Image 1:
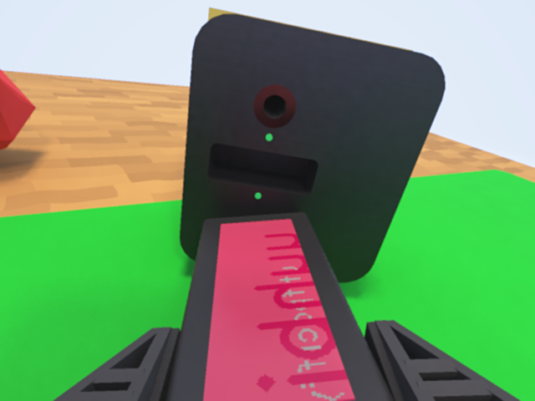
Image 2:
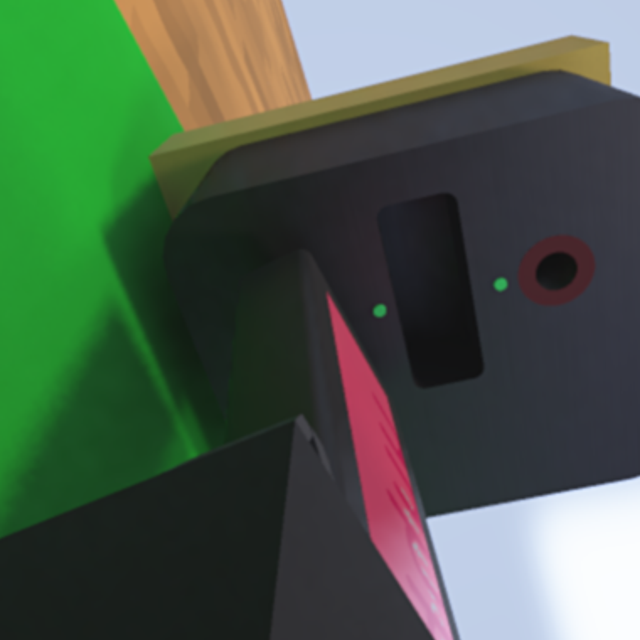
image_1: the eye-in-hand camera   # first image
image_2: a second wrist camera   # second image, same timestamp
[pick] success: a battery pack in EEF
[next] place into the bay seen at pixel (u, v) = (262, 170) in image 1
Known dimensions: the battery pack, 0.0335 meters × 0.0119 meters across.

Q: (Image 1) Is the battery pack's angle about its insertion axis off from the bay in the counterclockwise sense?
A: Yes.
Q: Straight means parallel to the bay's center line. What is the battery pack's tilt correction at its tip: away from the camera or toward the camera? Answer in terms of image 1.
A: The tip needs 4° toward the camera.
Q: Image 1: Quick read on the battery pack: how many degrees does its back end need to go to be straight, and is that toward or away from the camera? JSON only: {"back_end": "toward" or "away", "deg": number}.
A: {"back_end": "away", "deg": 4}
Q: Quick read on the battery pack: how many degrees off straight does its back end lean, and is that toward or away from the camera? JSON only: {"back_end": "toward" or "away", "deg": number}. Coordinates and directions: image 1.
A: {"back_end": "toward", "deg": 4}
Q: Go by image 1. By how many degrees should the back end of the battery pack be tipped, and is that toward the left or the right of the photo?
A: 4°, toward the left.
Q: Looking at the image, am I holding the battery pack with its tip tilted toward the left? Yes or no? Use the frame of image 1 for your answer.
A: Yes
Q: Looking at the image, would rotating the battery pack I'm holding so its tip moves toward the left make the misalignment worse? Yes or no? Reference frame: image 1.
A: Yes
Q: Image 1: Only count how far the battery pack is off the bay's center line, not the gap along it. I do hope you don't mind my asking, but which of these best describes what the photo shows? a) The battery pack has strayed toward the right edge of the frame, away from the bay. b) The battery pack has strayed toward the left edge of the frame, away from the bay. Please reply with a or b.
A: b
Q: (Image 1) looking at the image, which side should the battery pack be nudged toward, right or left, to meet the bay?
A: right
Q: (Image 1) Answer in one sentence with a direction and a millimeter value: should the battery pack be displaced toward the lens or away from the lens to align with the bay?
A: It should be displaced 19.3 mm toward the lens.
